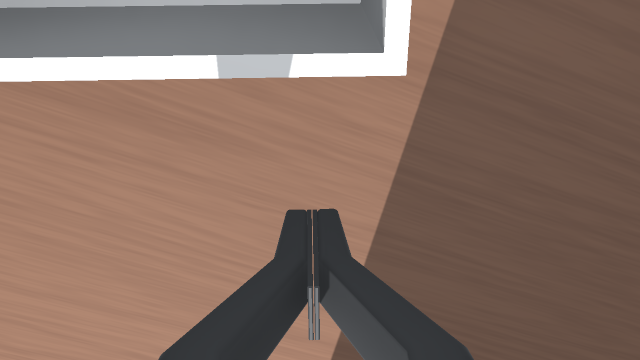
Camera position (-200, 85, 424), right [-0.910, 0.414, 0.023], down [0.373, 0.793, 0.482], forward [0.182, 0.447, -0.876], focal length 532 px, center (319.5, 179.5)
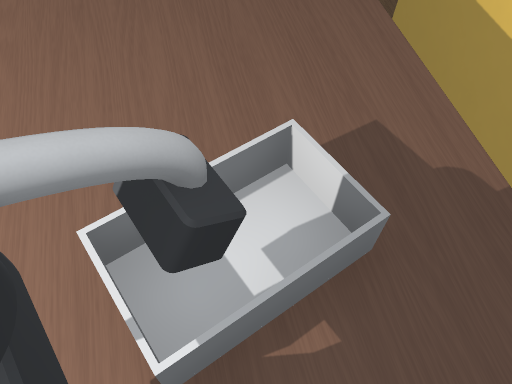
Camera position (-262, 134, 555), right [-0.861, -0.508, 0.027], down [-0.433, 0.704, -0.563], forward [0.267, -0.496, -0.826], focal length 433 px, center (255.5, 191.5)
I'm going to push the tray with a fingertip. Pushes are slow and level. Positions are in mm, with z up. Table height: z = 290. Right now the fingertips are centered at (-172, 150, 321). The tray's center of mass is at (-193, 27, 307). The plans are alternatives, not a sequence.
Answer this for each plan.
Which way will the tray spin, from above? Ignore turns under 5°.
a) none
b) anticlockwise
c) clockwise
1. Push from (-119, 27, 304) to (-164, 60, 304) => b
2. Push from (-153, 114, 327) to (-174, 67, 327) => a
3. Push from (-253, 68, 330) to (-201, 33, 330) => a
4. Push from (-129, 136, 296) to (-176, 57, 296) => a
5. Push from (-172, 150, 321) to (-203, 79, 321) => b
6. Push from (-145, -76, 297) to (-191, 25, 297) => c
